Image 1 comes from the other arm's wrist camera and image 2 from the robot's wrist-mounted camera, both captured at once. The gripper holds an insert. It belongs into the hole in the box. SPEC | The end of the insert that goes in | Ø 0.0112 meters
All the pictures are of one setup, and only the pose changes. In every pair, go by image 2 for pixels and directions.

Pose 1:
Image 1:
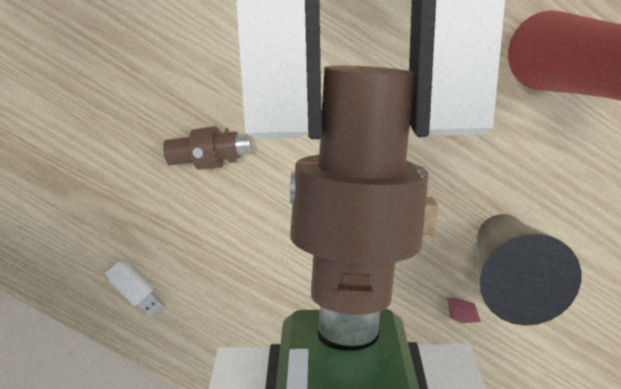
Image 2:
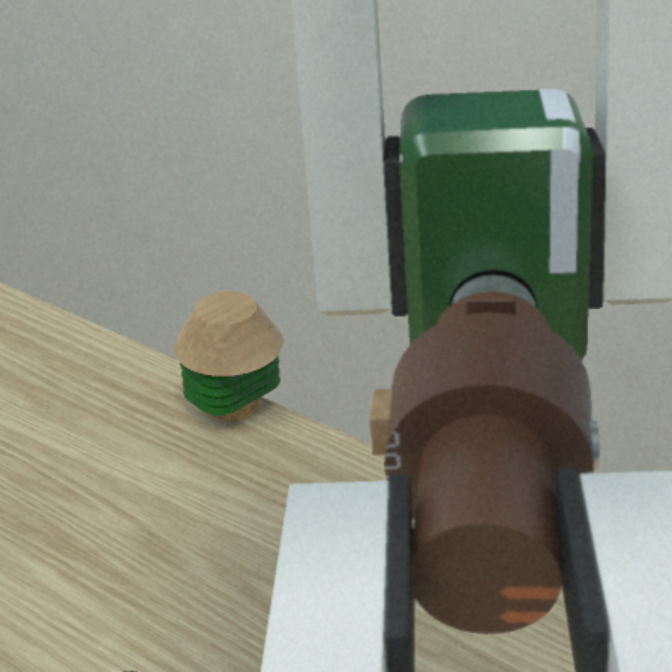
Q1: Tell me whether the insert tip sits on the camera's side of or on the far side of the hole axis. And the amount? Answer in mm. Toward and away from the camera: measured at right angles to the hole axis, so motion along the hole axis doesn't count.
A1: Camera's side, 0.2 mm
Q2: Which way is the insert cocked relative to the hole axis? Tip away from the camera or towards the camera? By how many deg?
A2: Towards, 2.5°
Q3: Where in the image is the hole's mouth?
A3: [492, 308]
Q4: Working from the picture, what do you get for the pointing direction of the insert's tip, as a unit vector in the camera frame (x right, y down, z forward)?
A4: [0.08, -0.51, 0.86]

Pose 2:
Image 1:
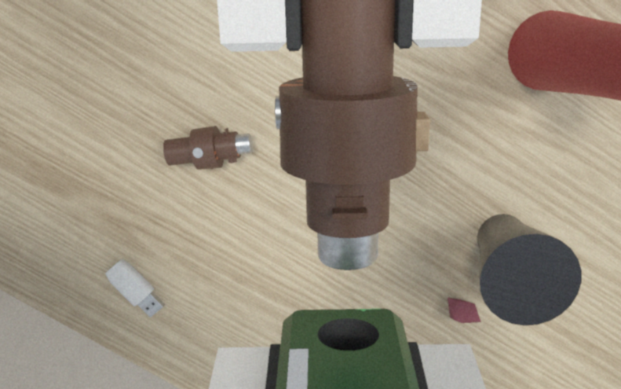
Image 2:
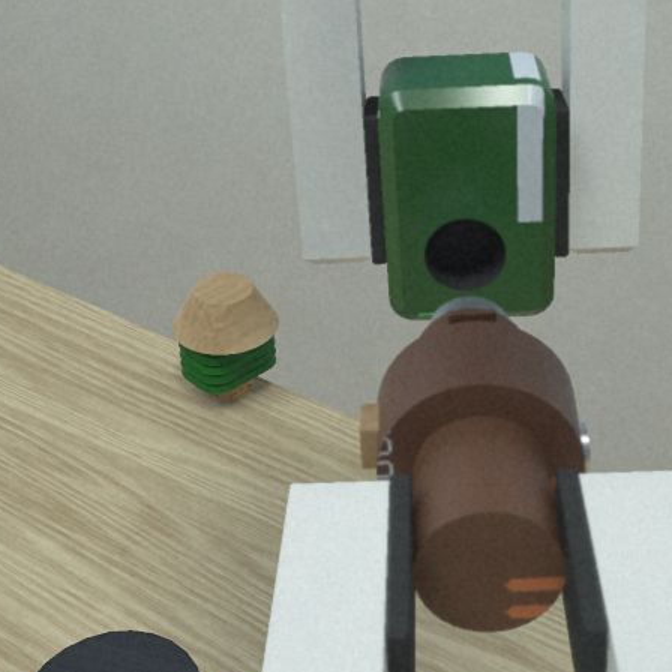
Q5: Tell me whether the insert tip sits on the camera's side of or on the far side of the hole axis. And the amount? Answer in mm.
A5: Far side, 4.0 mm
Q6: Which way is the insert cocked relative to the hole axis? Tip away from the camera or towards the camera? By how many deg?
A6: Away, 2.3°
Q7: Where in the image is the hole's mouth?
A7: [465, 255]
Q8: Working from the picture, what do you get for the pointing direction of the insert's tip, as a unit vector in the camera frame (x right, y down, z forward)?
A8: [0.00, -0.43, 0.90]

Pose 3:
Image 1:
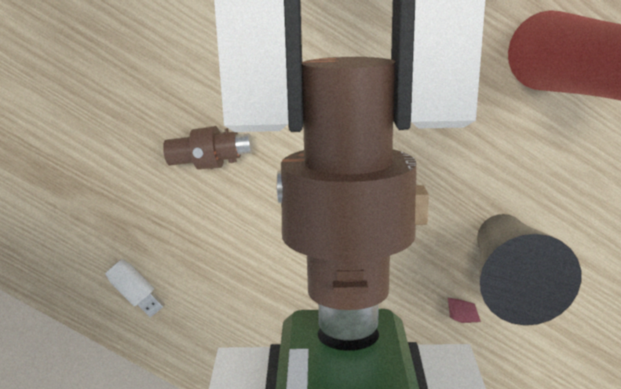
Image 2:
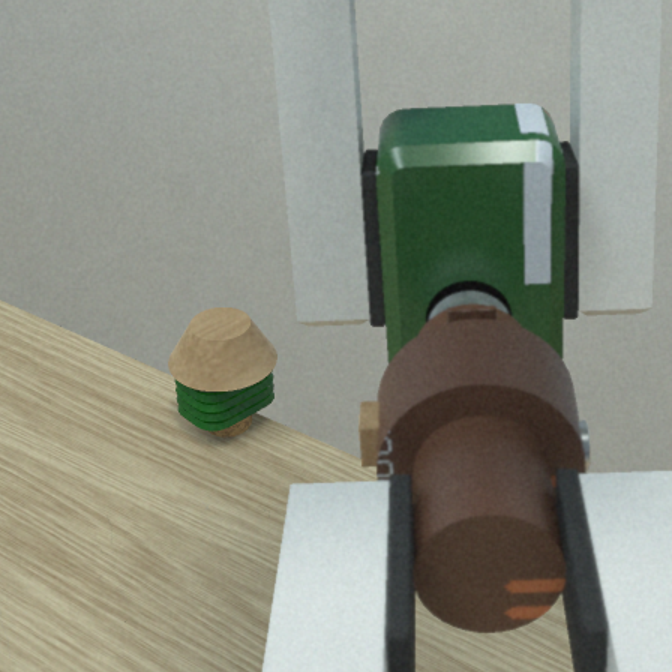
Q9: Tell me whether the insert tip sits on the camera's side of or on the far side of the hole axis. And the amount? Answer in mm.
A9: 0.0 mm
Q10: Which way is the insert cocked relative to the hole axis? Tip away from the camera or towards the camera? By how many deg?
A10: 0.0°
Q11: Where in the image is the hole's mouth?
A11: [468, 318]
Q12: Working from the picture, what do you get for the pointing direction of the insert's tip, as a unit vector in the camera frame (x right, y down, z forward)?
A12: [0.00, -0.45, 0.89]

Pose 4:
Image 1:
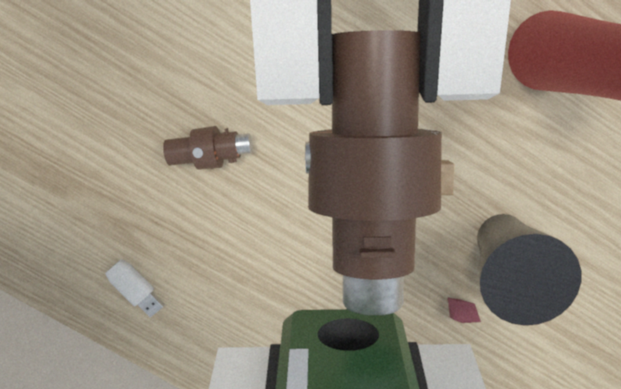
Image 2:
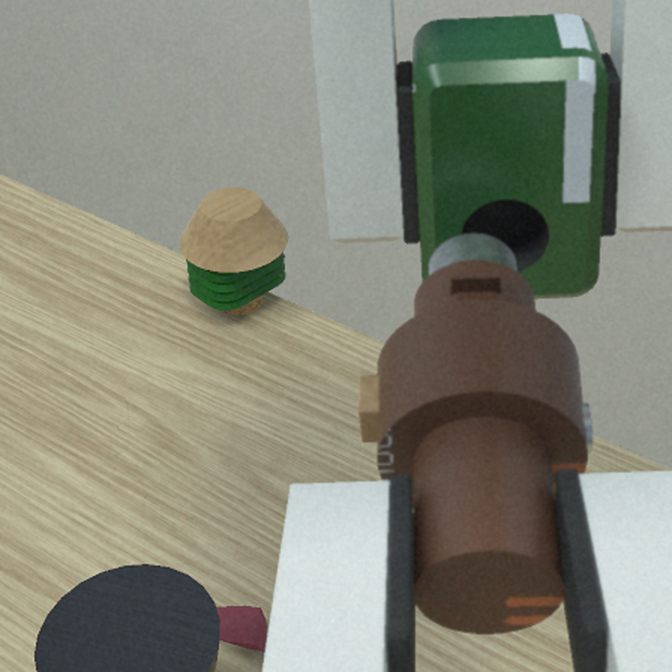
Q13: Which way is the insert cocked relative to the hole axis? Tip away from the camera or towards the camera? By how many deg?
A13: Towards, 8.5°
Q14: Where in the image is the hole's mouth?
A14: [505, 237]
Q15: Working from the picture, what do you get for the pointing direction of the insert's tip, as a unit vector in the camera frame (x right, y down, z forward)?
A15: [0.00, -0.67, 0.74]
